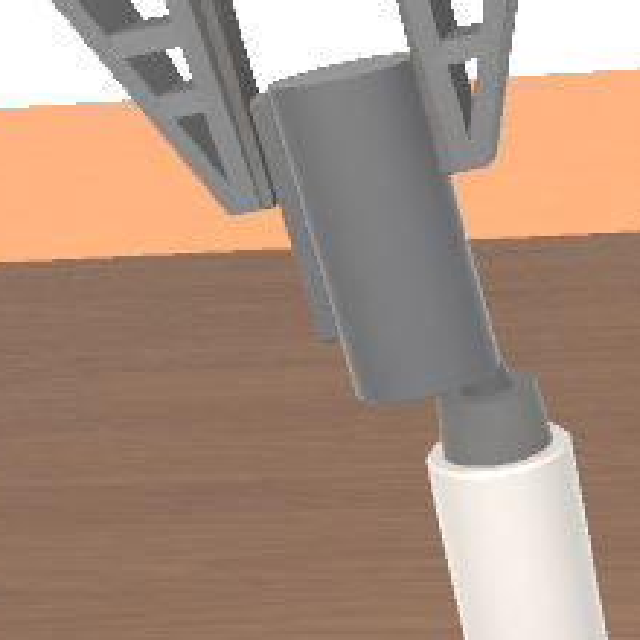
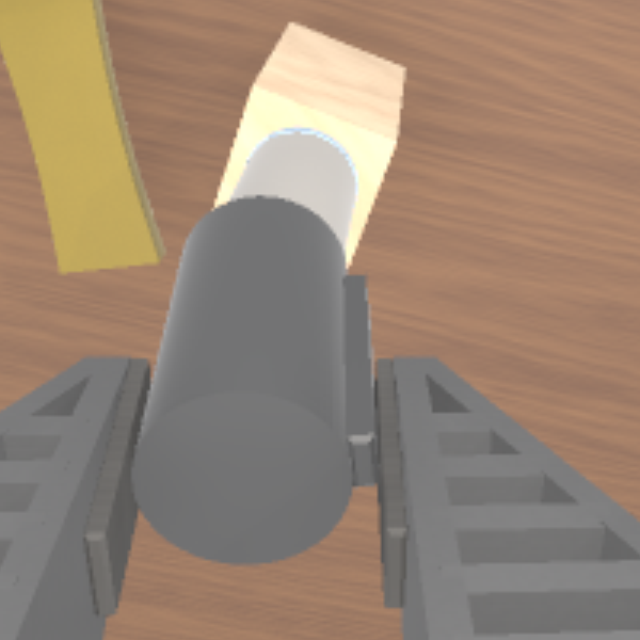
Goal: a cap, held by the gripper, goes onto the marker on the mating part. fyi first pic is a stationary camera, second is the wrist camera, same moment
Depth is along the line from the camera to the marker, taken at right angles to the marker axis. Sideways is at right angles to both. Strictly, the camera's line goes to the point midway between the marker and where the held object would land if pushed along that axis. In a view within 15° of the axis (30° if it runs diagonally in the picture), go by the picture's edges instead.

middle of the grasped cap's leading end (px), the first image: (429, 380)
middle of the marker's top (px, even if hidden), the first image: (478, 345)
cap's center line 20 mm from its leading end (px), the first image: (388, 231)
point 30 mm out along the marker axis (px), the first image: (435, 130)
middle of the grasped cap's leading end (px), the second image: (265, 270)
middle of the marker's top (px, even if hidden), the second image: (234, 381)
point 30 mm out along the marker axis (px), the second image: (188, 519)
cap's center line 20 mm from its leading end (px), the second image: (256, 360)
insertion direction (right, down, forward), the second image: [-0.03, -0.47, 0.88]
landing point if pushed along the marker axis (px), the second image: (266, 266)
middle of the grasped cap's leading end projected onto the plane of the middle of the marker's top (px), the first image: (431, 389)
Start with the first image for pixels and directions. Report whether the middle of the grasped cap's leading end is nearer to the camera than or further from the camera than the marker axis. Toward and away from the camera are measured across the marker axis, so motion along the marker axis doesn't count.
nearer
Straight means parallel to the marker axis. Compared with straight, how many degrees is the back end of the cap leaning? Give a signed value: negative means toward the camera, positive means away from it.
+6°
